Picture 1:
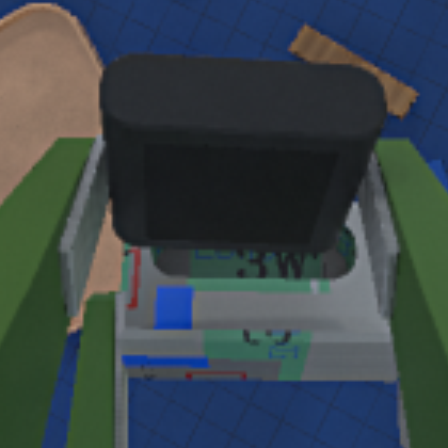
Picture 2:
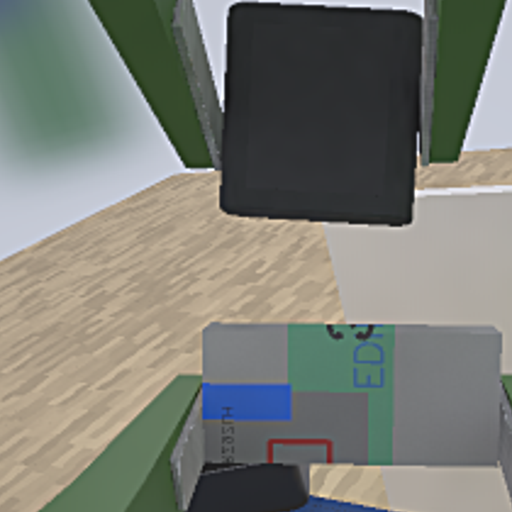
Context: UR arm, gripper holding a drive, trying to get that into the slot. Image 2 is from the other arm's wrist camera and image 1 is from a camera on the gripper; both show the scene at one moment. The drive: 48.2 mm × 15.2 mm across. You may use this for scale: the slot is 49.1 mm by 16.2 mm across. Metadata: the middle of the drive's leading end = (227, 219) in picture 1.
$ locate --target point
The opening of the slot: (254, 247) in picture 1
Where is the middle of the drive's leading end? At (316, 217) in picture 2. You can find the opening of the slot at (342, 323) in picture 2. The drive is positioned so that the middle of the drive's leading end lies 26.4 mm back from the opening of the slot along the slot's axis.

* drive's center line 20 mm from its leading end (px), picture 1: (233, 173)
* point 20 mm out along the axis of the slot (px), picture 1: (257, 209)
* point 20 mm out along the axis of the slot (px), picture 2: (343, 246)
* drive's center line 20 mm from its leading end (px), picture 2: (320, 135)
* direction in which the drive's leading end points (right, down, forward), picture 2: [-0.06, 0.99, 0.09]
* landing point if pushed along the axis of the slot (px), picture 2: (315, 323)
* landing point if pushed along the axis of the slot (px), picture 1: (226, 268)

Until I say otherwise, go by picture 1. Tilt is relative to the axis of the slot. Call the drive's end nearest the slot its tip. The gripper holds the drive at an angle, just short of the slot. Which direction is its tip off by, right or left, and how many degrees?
Left, 3 degrees

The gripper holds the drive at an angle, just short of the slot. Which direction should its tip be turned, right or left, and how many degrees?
Right, 3 degrees

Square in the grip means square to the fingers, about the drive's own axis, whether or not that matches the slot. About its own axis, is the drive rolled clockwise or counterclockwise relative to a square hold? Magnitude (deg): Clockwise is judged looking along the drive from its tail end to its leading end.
0°

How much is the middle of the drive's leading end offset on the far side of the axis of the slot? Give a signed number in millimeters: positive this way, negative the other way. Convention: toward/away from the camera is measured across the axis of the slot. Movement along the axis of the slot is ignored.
-5.8

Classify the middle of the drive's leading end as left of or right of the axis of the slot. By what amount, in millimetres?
6.3 mm left

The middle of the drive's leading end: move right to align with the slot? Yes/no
yes

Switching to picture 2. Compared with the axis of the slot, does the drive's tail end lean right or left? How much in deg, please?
3° right
